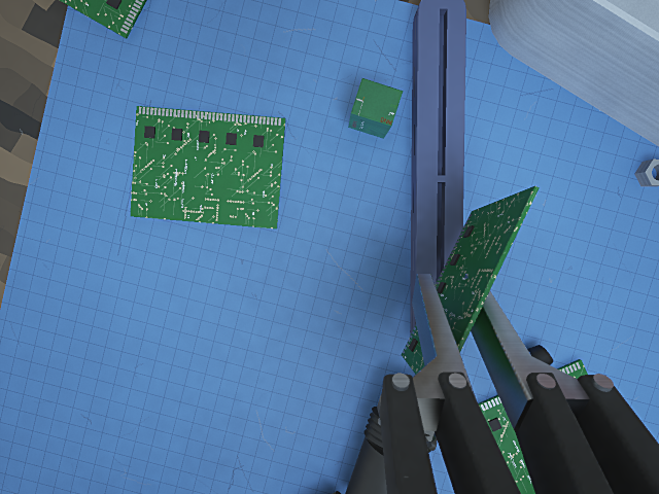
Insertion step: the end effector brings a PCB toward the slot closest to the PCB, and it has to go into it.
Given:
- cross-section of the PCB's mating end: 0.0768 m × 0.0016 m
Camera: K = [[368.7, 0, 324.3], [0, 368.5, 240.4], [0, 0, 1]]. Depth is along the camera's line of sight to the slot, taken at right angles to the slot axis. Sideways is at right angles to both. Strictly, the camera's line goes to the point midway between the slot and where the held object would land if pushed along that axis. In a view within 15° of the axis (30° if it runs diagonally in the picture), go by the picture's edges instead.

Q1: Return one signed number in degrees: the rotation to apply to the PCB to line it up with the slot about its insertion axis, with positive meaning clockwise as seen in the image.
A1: -27
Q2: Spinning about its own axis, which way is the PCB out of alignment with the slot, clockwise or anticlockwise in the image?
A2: It's out clockwise.
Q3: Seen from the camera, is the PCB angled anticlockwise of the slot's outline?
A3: No
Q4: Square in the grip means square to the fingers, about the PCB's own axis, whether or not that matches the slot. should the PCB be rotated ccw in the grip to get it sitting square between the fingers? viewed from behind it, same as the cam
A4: yes
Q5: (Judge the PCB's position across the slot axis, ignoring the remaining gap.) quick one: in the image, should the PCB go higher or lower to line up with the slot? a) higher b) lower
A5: a
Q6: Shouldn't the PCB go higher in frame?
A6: Yes
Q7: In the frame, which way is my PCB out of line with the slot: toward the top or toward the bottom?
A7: bottom
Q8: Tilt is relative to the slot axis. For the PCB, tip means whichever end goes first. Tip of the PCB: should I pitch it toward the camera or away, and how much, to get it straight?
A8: Toward, 3°
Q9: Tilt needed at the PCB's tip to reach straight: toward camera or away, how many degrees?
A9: Toward, 3°
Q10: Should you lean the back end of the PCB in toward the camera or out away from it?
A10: away
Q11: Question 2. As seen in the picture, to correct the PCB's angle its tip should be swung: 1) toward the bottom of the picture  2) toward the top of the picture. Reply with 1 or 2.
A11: 2
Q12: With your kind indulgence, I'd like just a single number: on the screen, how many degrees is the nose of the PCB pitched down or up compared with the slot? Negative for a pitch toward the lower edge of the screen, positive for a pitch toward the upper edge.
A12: -6°
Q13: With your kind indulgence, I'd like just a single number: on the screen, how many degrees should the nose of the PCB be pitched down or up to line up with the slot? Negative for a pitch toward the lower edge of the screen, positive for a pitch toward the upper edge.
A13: +6°
